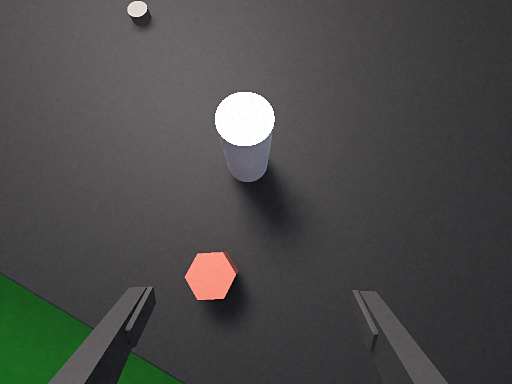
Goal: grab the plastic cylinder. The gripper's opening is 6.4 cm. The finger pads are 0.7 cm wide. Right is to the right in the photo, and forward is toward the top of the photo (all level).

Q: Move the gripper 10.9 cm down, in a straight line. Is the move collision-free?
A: Yes
